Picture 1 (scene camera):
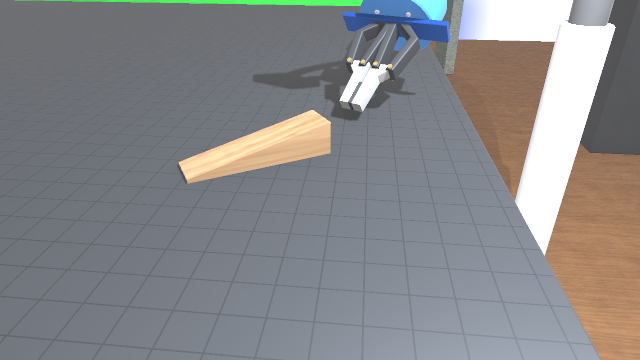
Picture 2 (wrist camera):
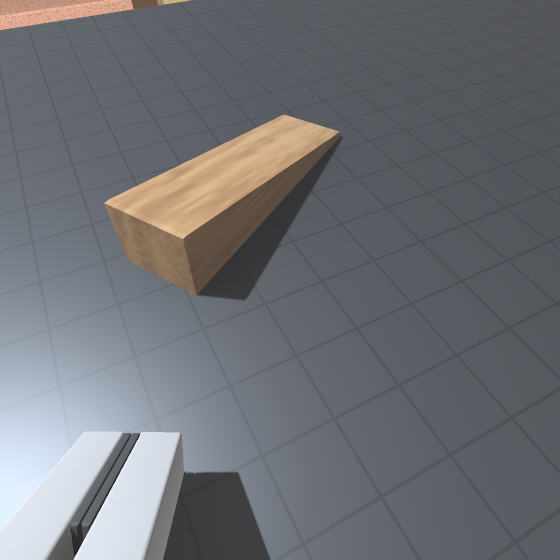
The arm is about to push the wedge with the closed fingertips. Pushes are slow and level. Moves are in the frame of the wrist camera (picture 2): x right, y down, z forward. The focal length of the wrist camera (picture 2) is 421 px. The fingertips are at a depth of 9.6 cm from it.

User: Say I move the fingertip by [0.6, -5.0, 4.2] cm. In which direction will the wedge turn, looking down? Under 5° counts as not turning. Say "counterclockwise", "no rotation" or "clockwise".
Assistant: no rotation
